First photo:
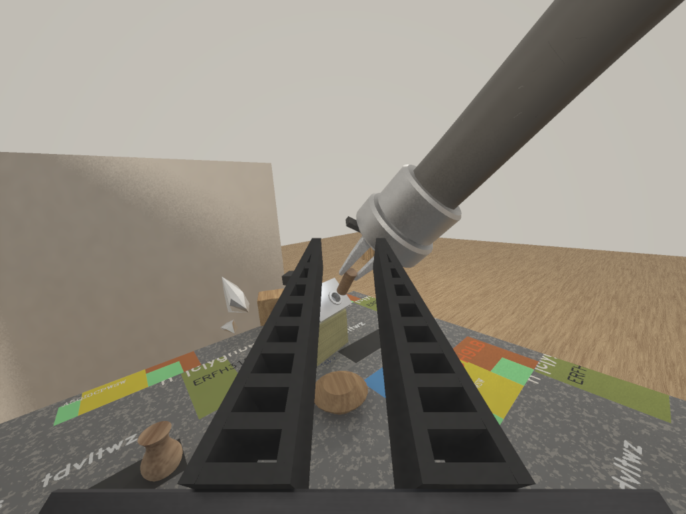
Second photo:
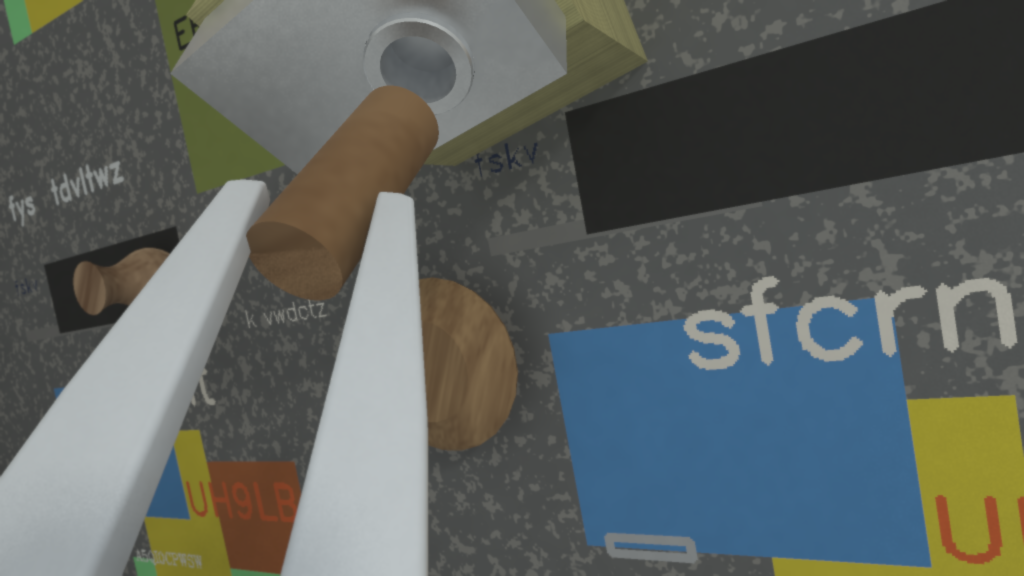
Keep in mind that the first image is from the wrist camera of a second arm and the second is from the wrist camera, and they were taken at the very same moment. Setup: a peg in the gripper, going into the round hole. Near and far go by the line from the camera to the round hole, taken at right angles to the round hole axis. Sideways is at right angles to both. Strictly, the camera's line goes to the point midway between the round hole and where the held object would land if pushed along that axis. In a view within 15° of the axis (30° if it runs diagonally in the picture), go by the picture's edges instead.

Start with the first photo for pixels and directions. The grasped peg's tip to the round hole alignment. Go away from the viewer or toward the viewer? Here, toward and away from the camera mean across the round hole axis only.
away
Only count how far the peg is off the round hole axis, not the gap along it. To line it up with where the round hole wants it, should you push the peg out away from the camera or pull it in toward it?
Push out
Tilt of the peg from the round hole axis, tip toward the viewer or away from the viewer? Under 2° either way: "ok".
away
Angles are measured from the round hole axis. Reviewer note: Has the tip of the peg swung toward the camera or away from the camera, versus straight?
The tip has swung 5° away from the camera.
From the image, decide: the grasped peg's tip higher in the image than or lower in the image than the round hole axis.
higher
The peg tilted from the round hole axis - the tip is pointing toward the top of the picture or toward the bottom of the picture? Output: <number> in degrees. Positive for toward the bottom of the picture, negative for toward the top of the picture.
14
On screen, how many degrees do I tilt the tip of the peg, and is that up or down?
14°, up
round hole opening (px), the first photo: (336, 297)
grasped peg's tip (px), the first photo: (341, 291)
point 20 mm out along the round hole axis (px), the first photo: (344, 289)
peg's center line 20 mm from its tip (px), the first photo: (346, 280)
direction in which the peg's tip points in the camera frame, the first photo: [-0.33, 0.72, 0.62]
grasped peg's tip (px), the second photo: (400, 123)
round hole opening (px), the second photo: (418, 71)
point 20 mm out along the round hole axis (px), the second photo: (402, 141)
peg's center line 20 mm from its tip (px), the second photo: (348, 191)
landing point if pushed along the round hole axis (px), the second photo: (412, 71)
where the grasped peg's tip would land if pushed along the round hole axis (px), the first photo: (335, 297)
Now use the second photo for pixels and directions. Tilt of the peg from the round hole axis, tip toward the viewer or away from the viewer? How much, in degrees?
2° away
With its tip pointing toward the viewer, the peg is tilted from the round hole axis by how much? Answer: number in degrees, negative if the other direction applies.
-2
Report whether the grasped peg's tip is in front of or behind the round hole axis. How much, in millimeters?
0.4 mm behind
